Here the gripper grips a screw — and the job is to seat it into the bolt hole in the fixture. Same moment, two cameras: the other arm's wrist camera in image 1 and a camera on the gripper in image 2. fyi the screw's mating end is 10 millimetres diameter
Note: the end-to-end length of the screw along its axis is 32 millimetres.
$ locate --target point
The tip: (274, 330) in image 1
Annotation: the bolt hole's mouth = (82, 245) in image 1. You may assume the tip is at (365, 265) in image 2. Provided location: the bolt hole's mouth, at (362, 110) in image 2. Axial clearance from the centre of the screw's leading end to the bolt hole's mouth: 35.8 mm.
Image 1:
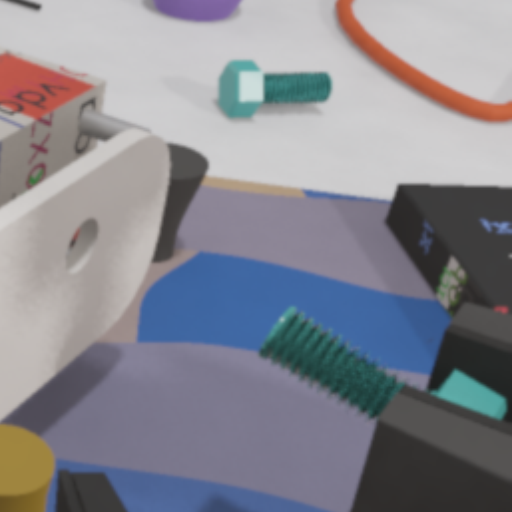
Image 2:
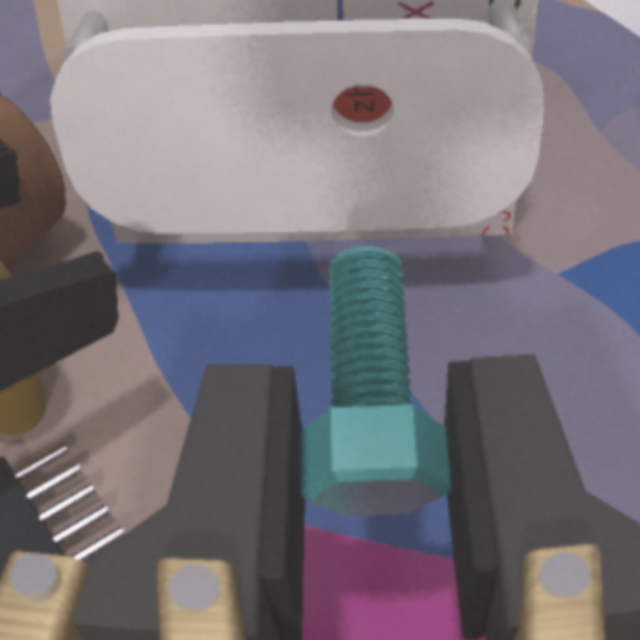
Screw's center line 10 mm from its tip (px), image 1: (332, 366)
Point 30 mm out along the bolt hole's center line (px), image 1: (241, 312)
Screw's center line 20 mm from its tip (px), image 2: (371, 401)
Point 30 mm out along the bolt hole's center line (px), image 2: (366, 232)
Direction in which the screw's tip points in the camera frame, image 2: [-0.06, -0.73, 0.68]
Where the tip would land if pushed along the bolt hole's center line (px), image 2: (361, 113)
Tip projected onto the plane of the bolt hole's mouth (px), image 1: (81, 249)

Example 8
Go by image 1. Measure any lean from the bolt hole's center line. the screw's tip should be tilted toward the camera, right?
no

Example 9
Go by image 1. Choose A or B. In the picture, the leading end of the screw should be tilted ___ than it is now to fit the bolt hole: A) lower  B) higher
A

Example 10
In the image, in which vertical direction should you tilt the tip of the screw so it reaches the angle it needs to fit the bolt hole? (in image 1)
Down

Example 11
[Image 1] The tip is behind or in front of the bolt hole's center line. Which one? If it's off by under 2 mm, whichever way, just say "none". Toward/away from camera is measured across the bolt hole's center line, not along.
none
